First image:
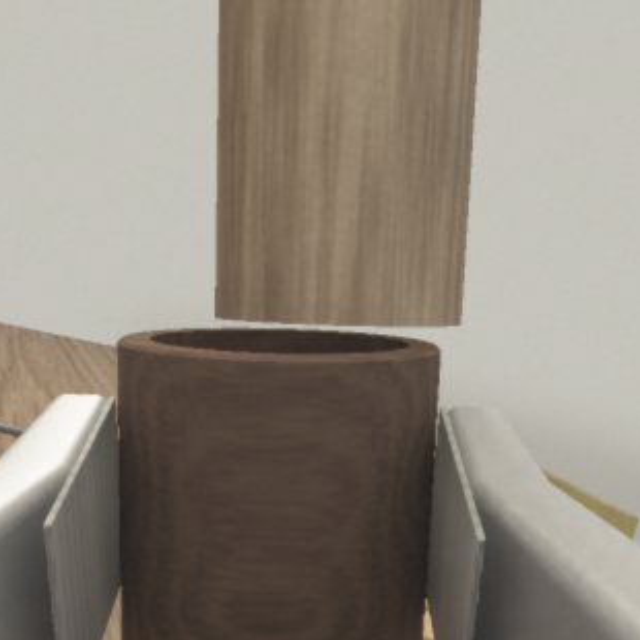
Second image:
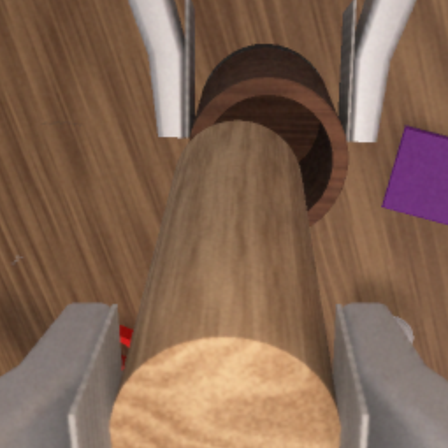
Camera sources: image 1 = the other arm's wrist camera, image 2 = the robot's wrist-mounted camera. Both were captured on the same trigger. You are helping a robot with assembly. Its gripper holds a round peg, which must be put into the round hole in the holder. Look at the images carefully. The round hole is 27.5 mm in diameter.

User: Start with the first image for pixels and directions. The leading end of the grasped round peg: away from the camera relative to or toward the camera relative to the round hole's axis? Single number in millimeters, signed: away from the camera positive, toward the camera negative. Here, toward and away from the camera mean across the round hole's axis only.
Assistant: 4

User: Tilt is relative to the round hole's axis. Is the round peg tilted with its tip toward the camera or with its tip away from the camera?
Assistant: It's tilted 2° with its tip toward the camera.

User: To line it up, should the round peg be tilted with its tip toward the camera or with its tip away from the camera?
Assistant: Tilt it 2° with its tip away from the camera.
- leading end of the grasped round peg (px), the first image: [337, 320]
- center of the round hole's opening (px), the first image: [279, 340]
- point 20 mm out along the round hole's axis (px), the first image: [284, 141]
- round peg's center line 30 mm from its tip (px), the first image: [348, 27]
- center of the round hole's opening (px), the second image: [267, 162]
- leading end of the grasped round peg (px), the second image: [237, 185]
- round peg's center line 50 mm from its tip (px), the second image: [233, 284]
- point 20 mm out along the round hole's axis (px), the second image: [269, 190]
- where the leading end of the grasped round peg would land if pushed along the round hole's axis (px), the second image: [238, 182]
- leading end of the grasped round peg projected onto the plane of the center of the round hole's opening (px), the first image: [336, 338]

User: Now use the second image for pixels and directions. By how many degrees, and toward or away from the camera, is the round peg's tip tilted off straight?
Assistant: 2 degrees, toward the camera.

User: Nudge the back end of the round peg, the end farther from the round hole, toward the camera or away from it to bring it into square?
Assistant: Toward the camera

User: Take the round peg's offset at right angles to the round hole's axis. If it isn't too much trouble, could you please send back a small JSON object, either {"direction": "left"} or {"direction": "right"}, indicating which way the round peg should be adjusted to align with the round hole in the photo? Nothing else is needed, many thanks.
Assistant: {"direction": "right"}

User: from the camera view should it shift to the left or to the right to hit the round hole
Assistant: to the right
